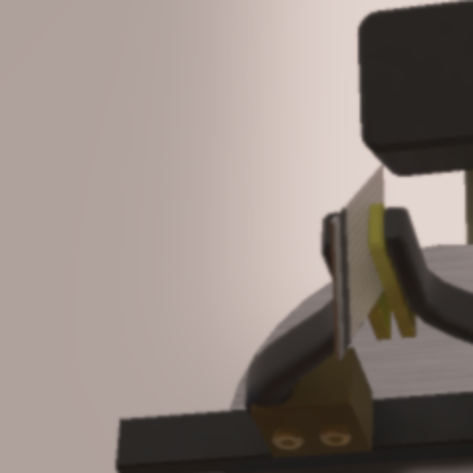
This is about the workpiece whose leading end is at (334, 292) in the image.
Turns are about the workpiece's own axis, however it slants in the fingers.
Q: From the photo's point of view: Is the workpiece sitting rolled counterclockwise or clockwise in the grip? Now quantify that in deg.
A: clockwise, 5 degrees

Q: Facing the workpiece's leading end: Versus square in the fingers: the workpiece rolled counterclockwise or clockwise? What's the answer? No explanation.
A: clockwise
